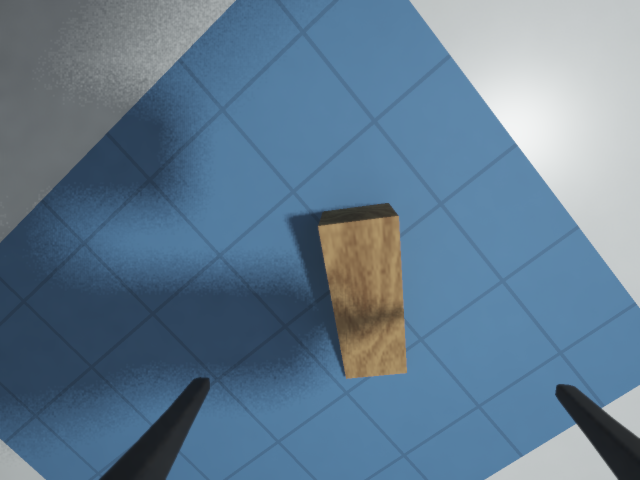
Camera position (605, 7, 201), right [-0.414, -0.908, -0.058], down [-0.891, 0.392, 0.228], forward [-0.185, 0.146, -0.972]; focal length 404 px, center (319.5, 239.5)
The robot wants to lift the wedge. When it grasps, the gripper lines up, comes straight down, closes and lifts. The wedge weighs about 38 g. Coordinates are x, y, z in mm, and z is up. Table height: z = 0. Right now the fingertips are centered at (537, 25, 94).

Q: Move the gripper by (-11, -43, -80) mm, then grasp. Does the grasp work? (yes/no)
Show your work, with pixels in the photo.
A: Open fingertips: (350, 278) and (567, 278)
Their height above the table: 15 mm
Way in: a finger hits the wedge at (344, 282).
Answer: no

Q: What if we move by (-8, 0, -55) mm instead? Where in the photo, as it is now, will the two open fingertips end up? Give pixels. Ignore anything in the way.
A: (258, 326) and (495, 328)

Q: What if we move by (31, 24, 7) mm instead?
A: (78, 335) and (444, 340)

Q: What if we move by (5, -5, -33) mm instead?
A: (243, 318) and (519, 320)

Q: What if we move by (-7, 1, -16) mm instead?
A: (232, 373) and (533, 379)

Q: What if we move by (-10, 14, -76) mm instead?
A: (244, 321) and (452, 323)
